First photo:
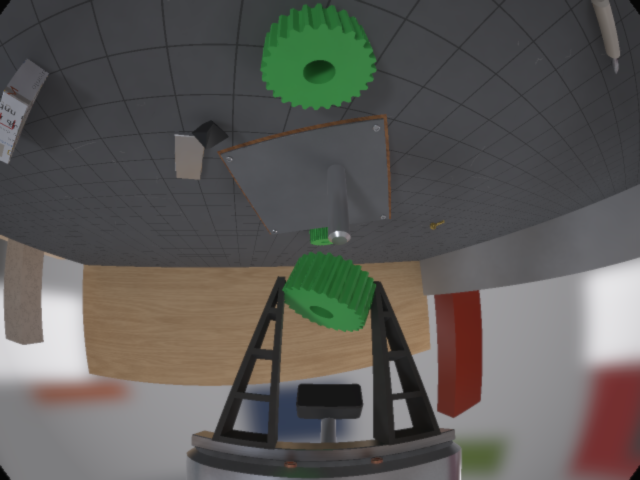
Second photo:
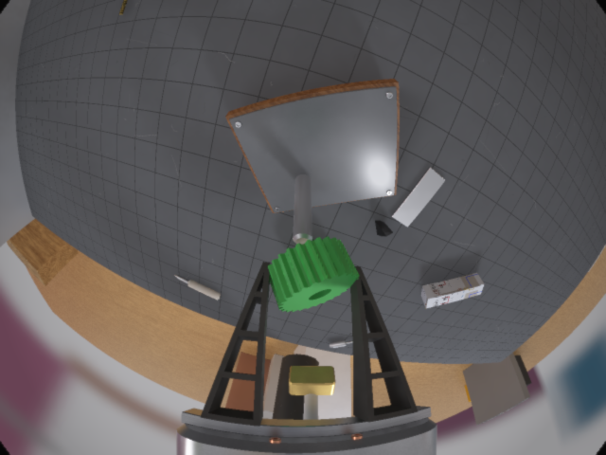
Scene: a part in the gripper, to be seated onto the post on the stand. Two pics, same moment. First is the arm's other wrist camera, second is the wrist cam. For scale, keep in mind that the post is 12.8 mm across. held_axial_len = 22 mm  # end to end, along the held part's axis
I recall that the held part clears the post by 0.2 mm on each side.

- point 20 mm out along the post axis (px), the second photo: (302, 269)
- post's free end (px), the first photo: (339, 240)
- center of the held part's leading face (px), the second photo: (305, 261)
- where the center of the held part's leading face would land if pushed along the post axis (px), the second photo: (305, 233)
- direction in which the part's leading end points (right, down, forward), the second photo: [-0.35, -0.78, 0.52]
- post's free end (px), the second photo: (302, 241)
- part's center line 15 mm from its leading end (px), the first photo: (325, 301)
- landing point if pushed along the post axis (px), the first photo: (334, 249)

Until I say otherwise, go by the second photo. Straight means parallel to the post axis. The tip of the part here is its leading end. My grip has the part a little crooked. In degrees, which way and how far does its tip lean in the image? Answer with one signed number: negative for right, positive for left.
20.8°

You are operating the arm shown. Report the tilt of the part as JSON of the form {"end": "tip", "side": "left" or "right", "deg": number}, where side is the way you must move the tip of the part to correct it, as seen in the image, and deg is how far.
{"end": "tip", "side": "right", "deg": 20.8}

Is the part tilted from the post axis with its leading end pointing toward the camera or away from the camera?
toward

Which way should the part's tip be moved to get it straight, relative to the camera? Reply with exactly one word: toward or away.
away

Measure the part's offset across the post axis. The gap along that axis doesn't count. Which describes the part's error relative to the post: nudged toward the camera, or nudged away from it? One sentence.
It's nudged toward the camera.

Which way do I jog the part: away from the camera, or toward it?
away
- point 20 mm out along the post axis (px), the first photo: (340, 272)
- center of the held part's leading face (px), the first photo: (335, 278)

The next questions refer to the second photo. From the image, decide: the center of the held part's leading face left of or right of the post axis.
right
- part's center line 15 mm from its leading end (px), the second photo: (315, 284)

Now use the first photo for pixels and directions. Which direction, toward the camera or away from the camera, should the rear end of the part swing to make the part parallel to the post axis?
away

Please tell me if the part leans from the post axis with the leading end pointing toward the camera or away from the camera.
away
